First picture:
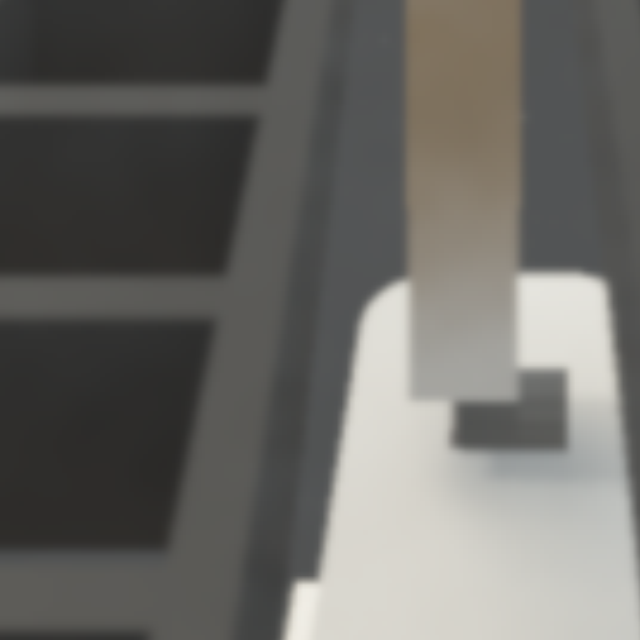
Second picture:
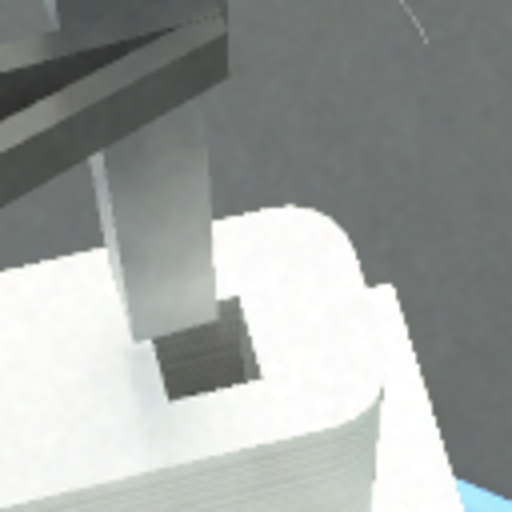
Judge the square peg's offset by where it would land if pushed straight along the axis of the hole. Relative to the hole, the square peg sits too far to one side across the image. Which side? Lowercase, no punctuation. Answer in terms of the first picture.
left
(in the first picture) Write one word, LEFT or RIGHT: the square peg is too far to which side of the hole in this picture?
LEFT
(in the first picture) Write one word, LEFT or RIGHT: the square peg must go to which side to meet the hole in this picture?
RIGHT
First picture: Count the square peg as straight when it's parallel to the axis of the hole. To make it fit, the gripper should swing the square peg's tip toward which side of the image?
Right
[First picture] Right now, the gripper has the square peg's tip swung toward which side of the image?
Left
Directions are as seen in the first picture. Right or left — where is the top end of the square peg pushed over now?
It is pushed over to the right.
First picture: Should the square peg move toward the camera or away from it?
away
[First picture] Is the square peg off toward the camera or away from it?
toward
